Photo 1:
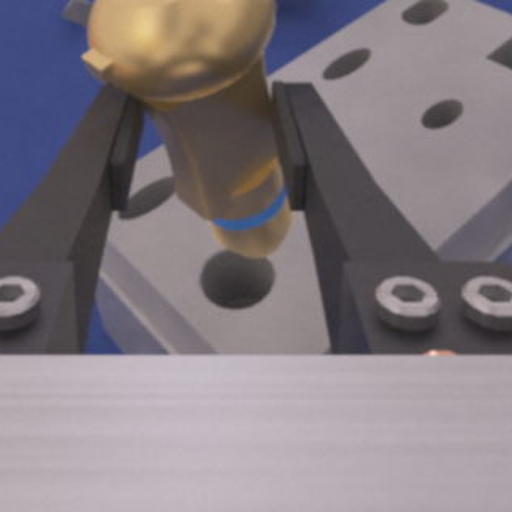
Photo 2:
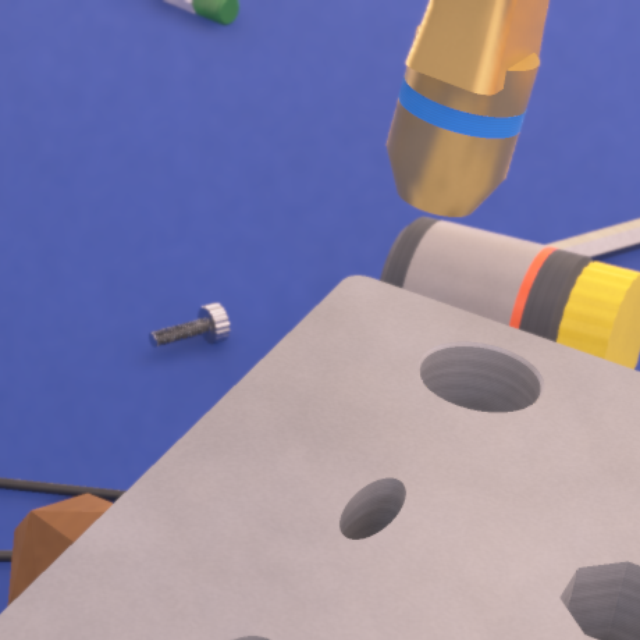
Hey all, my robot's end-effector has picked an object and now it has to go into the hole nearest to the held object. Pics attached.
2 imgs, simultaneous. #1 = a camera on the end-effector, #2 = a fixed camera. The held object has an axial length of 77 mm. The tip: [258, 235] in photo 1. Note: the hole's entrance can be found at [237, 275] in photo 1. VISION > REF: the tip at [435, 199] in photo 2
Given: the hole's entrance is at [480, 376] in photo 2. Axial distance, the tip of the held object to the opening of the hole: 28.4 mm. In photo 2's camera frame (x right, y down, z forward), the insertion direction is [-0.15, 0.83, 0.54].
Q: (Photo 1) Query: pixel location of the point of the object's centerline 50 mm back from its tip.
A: [203, 83]
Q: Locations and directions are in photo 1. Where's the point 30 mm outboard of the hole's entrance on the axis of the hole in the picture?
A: [223, 200]
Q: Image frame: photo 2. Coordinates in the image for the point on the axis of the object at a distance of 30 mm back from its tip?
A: [484, 24]
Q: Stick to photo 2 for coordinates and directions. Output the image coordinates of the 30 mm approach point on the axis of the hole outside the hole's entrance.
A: [513, 219]
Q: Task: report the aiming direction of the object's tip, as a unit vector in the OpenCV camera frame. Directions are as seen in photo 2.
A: [-0.25, 0.86, 0.45]
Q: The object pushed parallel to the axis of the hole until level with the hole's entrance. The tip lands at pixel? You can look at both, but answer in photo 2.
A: [408, 347]
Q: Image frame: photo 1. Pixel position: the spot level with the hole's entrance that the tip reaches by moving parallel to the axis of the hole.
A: [269, 308]
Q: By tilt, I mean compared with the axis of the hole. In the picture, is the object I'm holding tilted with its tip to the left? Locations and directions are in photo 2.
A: Yes
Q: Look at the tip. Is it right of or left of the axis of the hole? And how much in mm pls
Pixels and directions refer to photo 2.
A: Left, 13.0 mm
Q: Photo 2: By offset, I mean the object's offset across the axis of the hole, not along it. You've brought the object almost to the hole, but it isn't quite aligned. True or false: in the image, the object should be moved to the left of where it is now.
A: False
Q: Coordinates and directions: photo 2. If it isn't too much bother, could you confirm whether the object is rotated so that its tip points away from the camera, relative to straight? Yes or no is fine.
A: No
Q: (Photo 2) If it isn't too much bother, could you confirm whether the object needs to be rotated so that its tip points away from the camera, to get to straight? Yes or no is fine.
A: Yes
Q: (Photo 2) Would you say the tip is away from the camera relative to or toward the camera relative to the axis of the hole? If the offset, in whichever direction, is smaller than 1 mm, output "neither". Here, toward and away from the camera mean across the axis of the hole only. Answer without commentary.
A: Away
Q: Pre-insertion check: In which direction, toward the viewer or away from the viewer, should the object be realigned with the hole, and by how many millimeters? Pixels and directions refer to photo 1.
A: Away from the viewer, 11.8 mm
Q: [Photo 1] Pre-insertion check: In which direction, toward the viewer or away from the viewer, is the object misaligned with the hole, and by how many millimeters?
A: Toward the viewer, 11.8 mm
